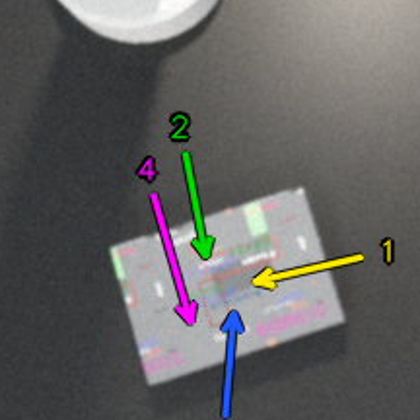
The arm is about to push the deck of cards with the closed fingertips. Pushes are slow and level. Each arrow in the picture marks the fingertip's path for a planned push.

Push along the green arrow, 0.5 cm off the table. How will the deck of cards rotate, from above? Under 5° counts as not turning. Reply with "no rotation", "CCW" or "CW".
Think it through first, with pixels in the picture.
The push goes from (185, 154) to (205, 255).
In the picture, it goes mostly down.
The center of mass is at (231, 285).
The push's line passes left of the center of mass.
Pushing down, left of the center of mass, turns it counterclockwise.
Answer: CCW
